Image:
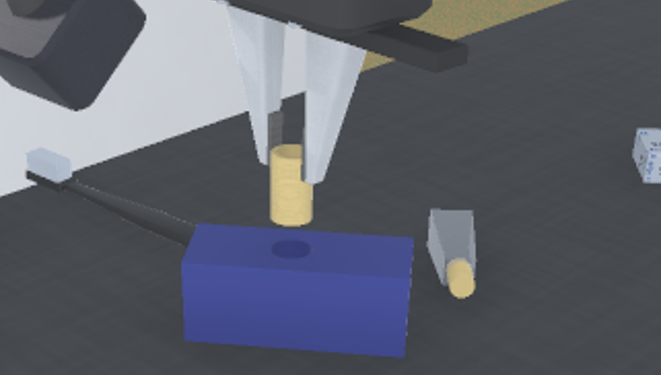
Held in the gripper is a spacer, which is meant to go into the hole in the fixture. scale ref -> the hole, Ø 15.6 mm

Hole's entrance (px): (291, 249)
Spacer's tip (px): (291, 217)
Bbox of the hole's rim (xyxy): [270, 239, 311, 258]
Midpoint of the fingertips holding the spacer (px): (290, 172)
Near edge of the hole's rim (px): (290, 258)
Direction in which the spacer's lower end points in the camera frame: [-0.01, 0.83, 0.56]
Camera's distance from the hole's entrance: 45.4 cm
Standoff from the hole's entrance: 0.0129 m
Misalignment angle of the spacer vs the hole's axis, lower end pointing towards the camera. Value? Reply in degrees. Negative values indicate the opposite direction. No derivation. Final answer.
+2
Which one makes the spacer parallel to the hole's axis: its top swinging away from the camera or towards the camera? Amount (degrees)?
2° towards
